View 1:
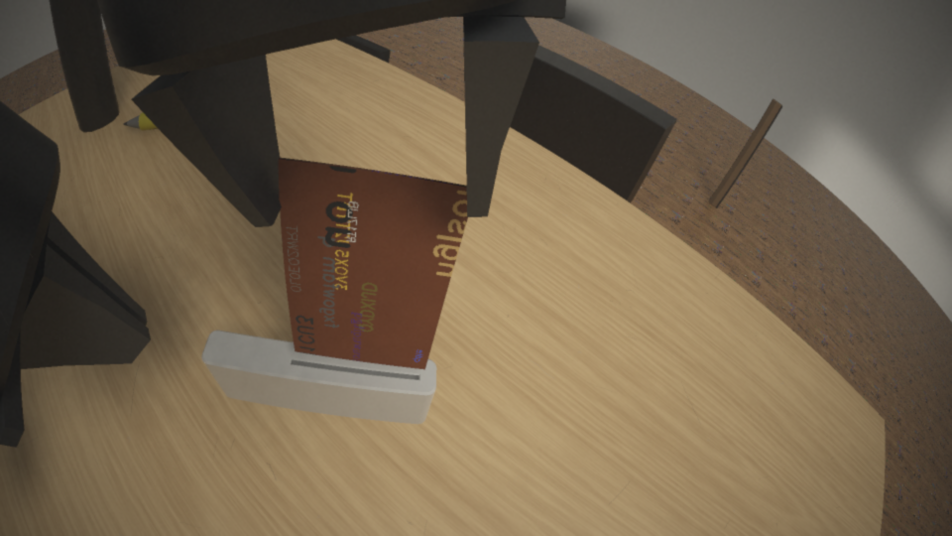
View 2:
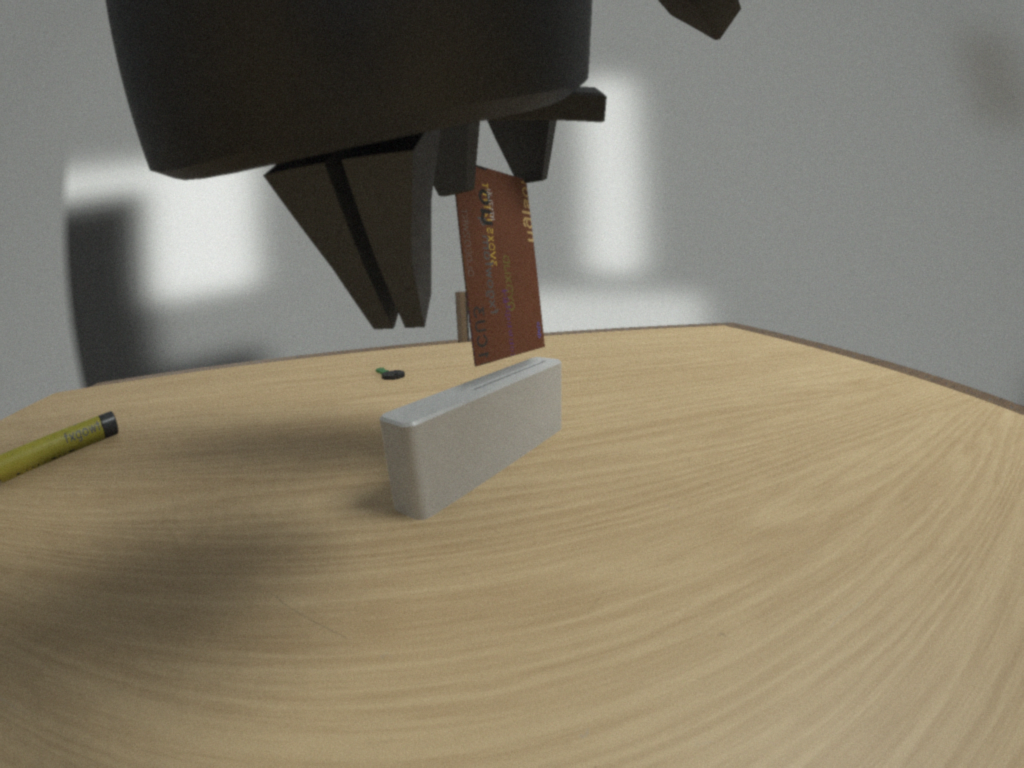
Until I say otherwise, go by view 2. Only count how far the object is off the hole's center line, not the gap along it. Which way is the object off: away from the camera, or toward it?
away

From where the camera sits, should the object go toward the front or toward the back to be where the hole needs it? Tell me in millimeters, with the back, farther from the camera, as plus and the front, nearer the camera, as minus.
-2.3 mm

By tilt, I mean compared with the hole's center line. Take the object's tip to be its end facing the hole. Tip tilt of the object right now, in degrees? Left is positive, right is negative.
-4°

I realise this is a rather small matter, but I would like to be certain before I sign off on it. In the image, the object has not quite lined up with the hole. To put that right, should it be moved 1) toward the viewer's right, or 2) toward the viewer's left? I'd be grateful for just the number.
2

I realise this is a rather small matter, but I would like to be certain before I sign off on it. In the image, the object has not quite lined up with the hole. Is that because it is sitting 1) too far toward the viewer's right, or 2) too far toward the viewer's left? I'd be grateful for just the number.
1

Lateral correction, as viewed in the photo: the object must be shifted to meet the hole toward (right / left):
Left

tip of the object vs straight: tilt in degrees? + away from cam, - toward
-5°

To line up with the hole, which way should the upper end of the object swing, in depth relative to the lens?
Toward the lens
